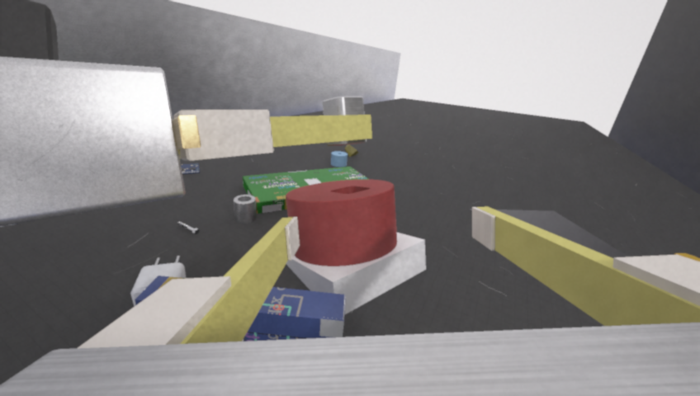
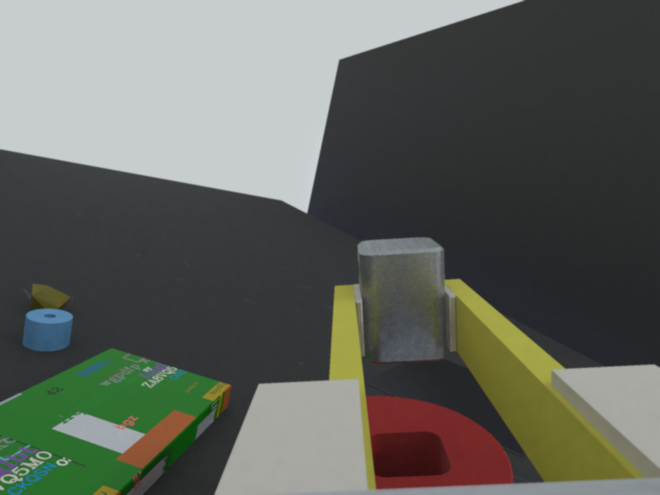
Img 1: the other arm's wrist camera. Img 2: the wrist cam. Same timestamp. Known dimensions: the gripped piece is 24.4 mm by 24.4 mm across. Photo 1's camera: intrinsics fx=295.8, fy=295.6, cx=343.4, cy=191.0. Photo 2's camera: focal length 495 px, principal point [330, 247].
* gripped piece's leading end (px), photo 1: [346, 144]
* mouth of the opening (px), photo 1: [350, 189]
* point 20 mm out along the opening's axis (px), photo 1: [347, 164]
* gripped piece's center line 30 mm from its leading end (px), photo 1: [342, 103]
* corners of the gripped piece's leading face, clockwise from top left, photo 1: [325, 146], [348, 143], [367, 142], [344, 145]
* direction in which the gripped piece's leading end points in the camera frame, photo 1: [0.09, 0.98, 0.19]
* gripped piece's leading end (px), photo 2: [402, 349]
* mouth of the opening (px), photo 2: [406, 452]
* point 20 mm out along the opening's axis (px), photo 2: [404, 394]
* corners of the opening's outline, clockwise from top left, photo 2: [366, 434], [438, 430], [454, 474], [370, 478]
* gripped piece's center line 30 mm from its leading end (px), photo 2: [398, 254]
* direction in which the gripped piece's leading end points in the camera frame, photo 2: [0.06, 0.99, 0.15]
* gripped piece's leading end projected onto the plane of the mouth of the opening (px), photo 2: [406, 452]
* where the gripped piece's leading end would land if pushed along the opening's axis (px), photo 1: [350, 189]
